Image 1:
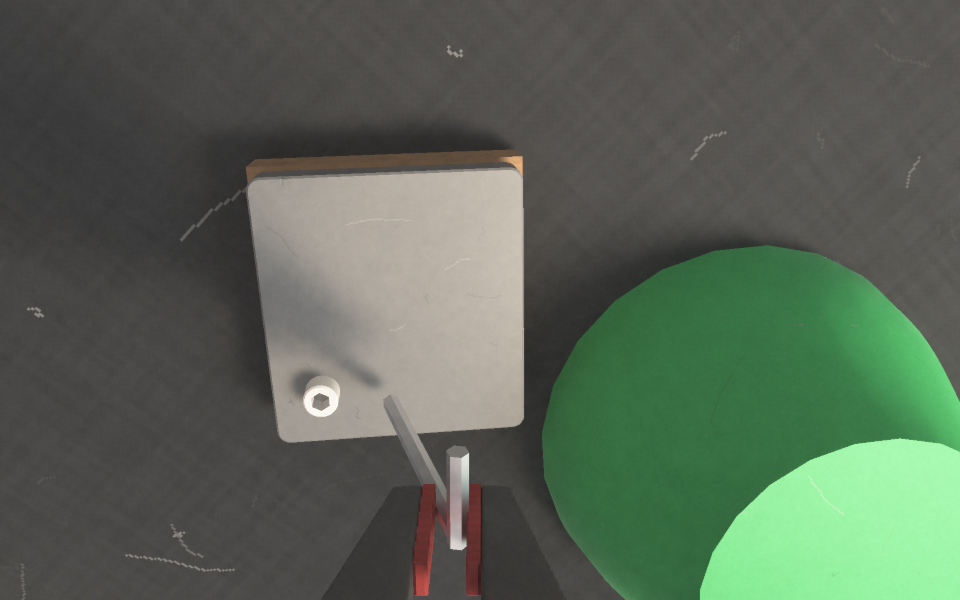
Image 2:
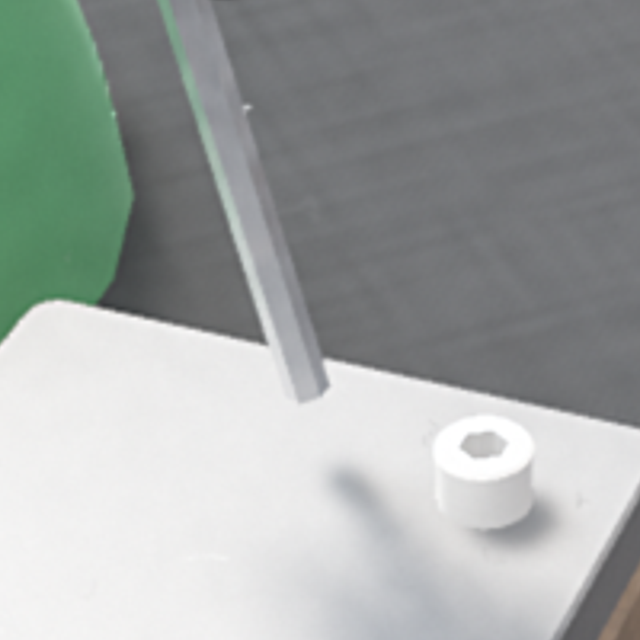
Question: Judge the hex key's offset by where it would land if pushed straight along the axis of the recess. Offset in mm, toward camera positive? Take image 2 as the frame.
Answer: -7.3 mm
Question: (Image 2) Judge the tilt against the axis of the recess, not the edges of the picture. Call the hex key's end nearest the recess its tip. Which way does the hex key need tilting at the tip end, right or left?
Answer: Left
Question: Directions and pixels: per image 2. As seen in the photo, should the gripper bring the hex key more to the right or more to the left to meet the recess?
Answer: It should bring it more to the right.
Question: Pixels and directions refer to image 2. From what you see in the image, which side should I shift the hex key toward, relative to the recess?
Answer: The right
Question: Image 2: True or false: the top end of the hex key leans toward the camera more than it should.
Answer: False
